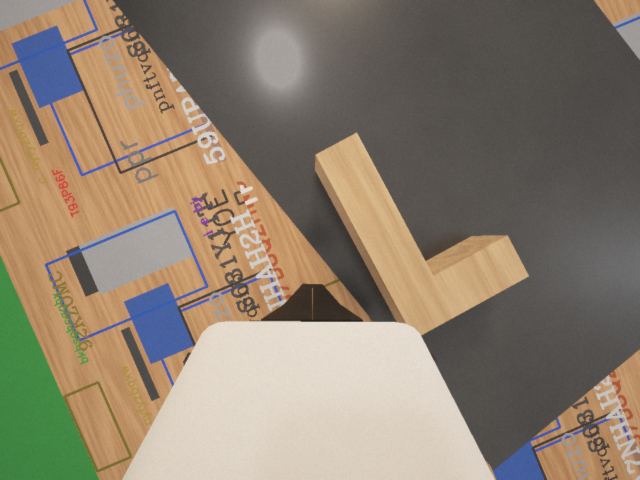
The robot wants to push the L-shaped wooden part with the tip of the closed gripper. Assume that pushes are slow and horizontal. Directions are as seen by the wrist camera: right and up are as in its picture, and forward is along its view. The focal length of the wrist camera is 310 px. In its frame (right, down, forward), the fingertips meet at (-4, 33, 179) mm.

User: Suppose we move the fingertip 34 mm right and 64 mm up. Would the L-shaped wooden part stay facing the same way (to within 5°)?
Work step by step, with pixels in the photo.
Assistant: The push goes from (312, 296) to (371, 186).
In the photo, it goes mostly up.
The center of mass is at (403, 246).
The push's line passes left of the center of mass.
Pushing up, left of the center of mass, turns it clockwise.
Answer: No
